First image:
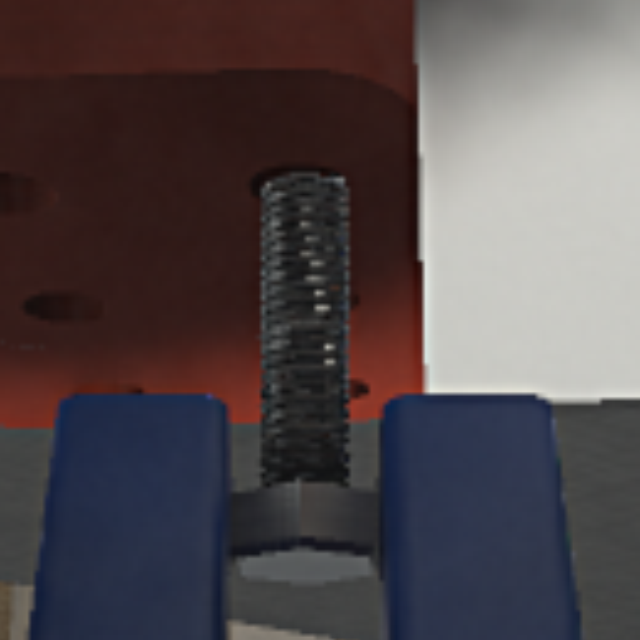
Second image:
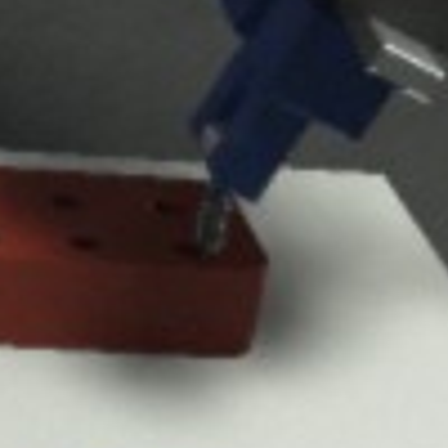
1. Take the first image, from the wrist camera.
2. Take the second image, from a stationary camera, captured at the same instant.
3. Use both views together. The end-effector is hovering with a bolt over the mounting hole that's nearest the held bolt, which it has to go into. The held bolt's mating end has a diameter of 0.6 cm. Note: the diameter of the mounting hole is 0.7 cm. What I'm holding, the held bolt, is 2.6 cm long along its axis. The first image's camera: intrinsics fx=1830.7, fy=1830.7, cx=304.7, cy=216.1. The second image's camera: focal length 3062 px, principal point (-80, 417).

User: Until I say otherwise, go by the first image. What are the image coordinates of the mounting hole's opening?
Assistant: (298, 185)
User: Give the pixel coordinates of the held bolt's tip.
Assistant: (305, 188)
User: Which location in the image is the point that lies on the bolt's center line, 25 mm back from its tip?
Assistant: (305, 550)
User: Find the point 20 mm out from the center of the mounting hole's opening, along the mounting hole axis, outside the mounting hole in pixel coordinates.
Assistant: (297, 459)
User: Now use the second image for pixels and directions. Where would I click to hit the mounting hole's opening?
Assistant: (188, 250)
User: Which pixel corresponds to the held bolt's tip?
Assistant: (209, 243)
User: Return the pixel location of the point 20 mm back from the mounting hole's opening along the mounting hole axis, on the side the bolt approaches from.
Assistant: (204, 162)
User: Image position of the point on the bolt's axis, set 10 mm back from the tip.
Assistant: (217, 200)
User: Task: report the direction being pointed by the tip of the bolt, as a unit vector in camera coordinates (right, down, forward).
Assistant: [-0.13, 0.88, 0.46]
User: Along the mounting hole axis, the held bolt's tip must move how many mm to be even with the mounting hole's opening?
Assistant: 2 mm
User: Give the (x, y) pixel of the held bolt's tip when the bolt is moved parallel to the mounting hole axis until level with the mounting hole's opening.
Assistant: (207, 252)
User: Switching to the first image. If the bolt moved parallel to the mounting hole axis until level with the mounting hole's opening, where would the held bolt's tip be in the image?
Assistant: (305, 161)
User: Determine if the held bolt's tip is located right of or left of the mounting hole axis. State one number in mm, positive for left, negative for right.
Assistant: 0
